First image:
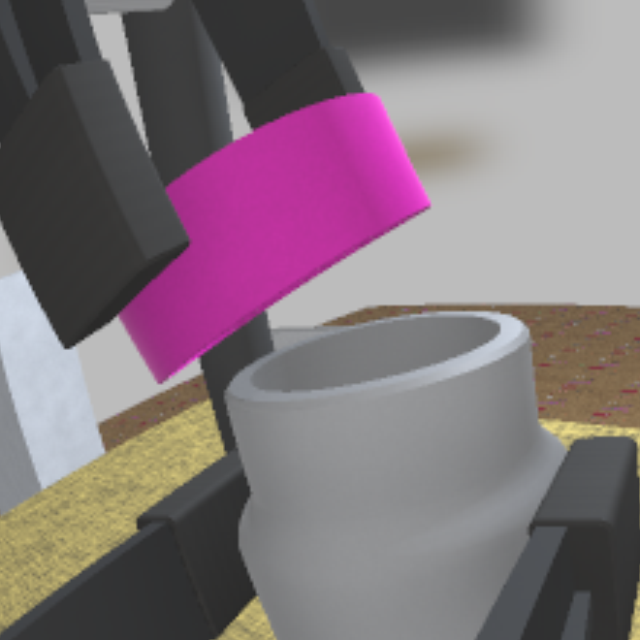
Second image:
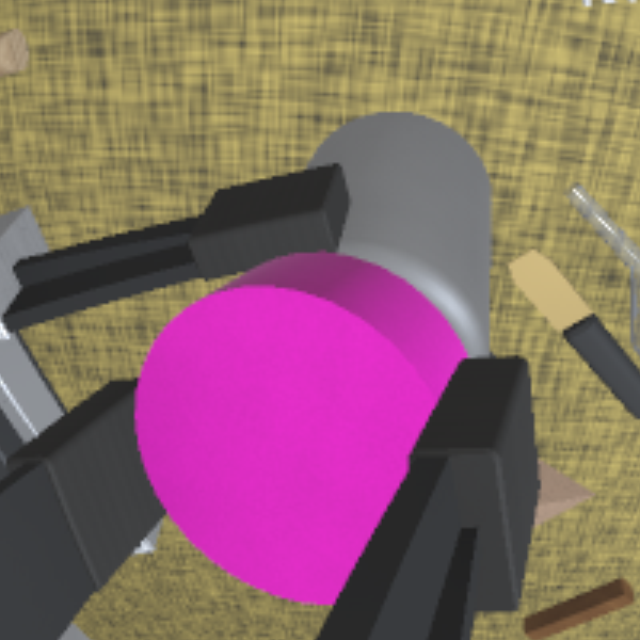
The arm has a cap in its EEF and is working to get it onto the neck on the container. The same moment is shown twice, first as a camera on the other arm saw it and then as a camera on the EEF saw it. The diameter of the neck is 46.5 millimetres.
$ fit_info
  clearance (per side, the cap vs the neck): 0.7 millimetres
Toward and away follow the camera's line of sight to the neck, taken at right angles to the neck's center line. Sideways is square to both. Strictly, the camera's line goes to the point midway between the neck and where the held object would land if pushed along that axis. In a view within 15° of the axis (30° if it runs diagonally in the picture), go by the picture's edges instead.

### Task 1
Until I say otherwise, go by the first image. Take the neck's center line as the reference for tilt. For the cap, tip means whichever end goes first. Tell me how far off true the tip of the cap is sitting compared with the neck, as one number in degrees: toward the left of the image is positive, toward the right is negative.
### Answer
-20°
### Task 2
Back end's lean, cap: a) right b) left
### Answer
b
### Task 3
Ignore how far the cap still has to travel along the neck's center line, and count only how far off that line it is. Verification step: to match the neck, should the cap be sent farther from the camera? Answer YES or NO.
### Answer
NO
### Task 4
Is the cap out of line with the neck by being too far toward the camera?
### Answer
No
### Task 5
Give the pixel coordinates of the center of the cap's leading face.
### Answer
[292, 289]
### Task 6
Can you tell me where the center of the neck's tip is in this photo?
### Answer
[374, 347]
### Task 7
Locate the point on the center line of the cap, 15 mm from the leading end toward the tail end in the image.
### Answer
[249, 209]
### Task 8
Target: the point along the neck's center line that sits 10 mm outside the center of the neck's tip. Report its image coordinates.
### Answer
[364, 280]
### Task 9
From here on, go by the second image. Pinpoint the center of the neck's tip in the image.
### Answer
[343, 432]
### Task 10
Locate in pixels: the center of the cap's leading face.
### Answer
[330, 404]
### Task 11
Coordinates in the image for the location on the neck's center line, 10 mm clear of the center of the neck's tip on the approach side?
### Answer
[336, 471]
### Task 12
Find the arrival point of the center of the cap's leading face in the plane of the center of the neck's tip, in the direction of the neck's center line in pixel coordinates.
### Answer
[338, 366]
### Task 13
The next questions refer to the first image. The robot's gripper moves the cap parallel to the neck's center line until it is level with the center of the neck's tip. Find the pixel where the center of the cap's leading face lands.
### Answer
[302, 348]
